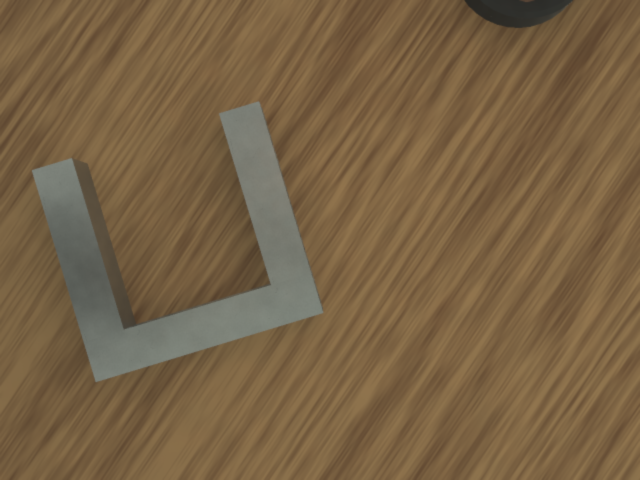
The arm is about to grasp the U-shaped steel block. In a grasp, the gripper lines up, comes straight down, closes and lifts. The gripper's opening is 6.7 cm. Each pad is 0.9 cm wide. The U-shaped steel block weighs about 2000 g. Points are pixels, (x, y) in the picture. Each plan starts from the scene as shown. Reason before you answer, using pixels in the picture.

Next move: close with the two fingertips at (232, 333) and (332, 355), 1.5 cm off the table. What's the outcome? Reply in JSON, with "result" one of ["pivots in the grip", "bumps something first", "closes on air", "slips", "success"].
Way in: a finger hits the U-shaped steel block at (227, 341).
Answer: {"result": "bumps something first"}

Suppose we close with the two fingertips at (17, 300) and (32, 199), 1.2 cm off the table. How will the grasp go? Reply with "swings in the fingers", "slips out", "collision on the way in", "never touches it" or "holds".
Way in: clear.
Between the pads: nothing. They close 0.8 cm to the side of it.
Answer: never touches it
